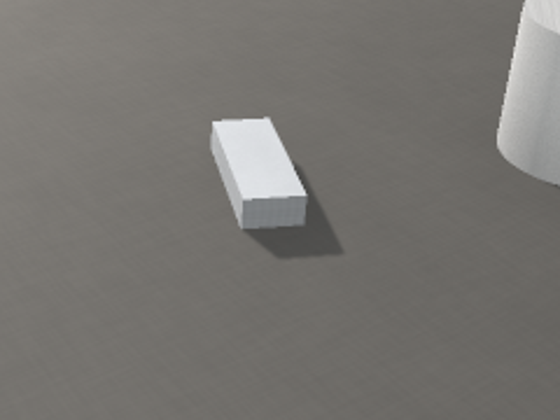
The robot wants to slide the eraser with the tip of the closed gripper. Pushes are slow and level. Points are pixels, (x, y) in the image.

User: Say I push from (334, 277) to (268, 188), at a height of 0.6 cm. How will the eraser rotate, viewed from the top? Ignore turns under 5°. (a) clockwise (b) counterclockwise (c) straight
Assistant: c
